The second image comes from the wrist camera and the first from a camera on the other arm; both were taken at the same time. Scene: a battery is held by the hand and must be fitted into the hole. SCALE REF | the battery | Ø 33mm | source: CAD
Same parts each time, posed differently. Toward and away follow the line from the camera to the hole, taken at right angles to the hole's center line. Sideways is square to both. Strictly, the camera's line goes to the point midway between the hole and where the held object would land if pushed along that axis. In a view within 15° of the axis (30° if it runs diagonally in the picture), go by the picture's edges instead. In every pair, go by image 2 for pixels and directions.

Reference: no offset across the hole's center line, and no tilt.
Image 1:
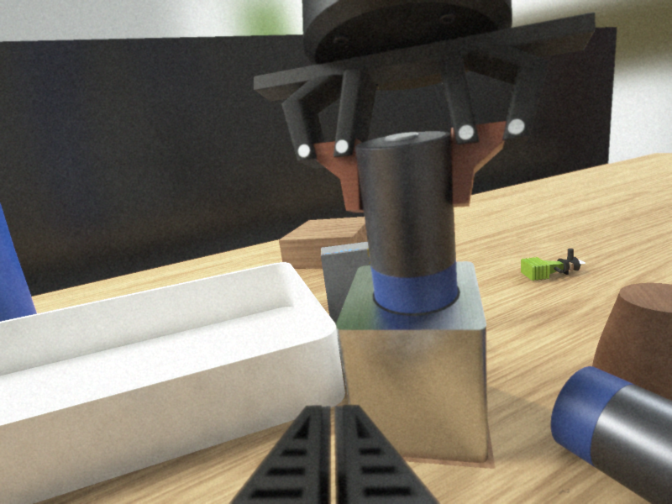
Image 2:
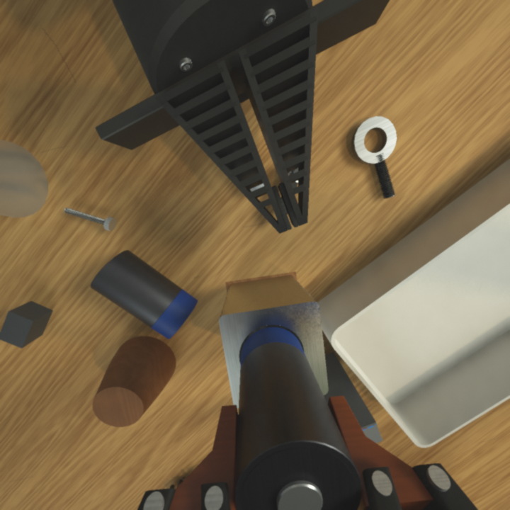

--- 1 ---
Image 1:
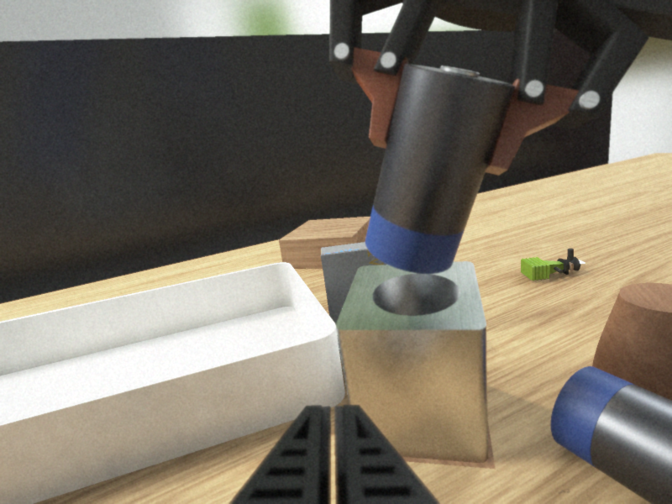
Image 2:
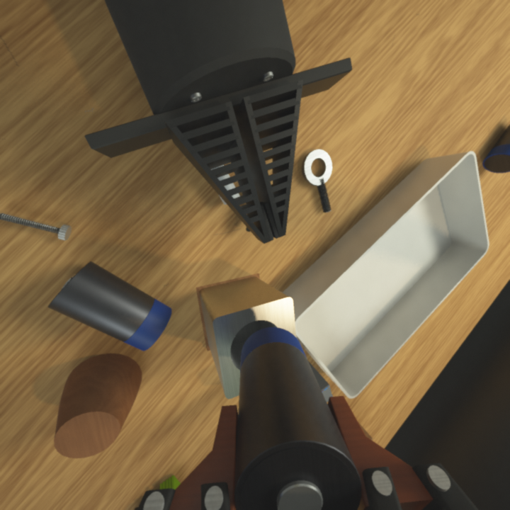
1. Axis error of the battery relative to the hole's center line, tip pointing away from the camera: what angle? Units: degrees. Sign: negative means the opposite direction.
11

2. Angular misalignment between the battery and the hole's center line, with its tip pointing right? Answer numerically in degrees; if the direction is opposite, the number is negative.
16

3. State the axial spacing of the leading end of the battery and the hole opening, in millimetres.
22 mm

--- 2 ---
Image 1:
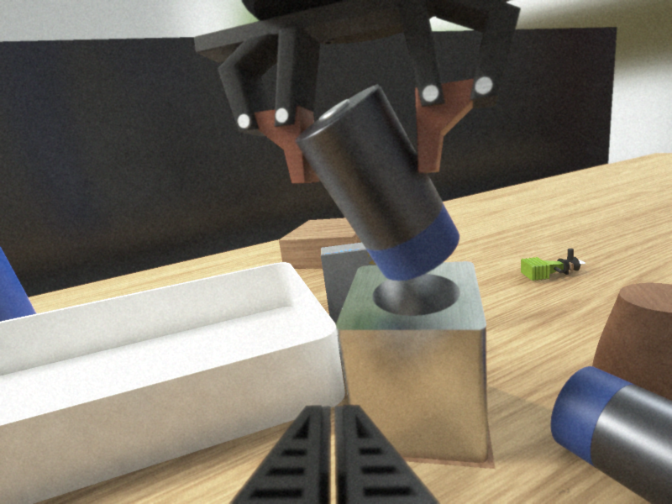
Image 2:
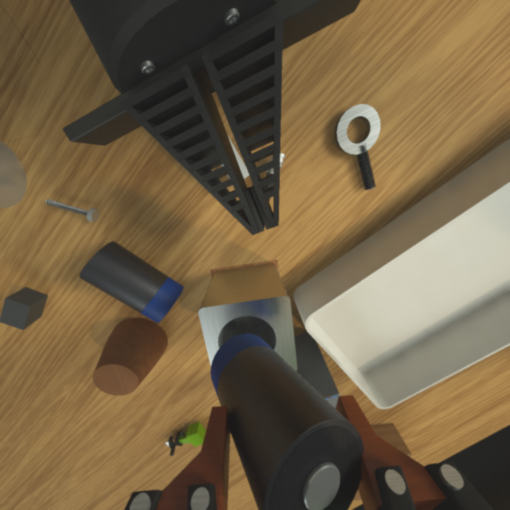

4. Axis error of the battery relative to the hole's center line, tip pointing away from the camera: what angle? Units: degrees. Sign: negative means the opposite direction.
13

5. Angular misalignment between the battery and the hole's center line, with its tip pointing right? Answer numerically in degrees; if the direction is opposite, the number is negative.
-21

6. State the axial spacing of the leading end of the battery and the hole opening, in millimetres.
18 mm

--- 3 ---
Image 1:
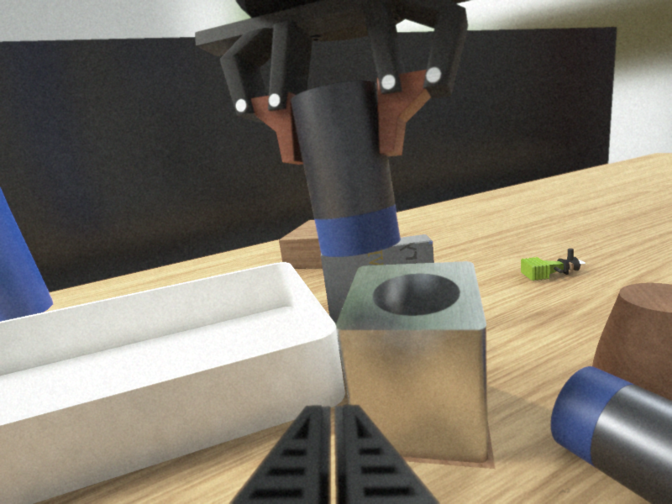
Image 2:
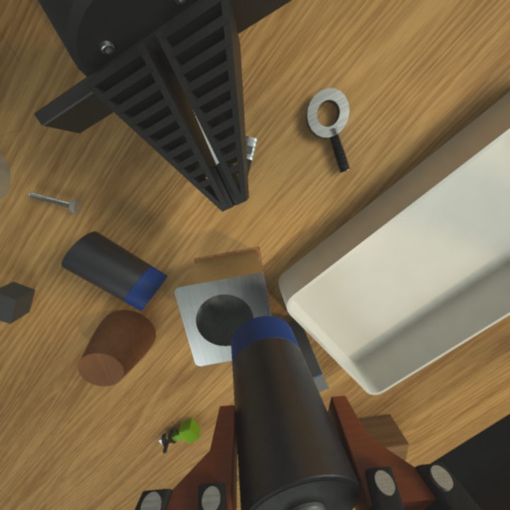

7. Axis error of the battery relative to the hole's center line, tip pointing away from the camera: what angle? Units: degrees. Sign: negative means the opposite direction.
-8

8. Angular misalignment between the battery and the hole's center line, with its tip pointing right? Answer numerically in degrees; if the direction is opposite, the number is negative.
-6

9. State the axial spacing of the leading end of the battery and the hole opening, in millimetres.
20 mm

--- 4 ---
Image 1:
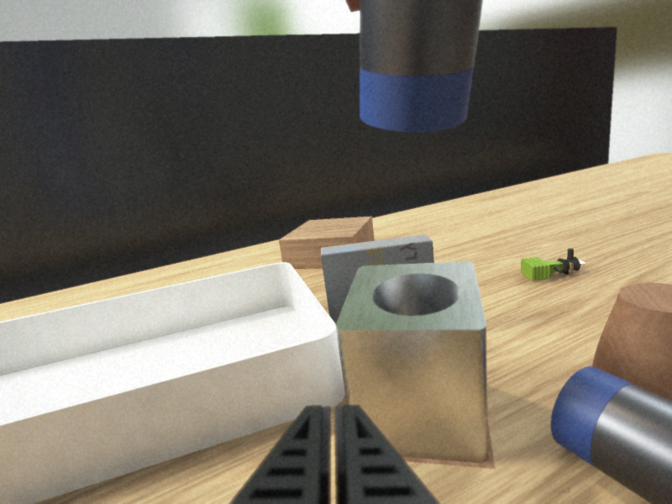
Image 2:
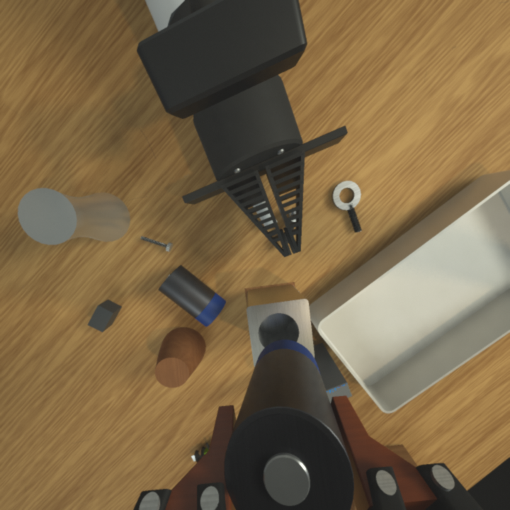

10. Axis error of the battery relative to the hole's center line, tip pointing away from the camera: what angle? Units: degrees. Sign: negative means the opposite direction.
12

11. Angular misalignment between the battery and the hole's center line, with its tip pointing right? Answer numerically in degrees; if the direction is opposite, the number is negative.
7

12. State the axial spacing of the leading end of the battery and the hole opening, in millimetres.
69 mm
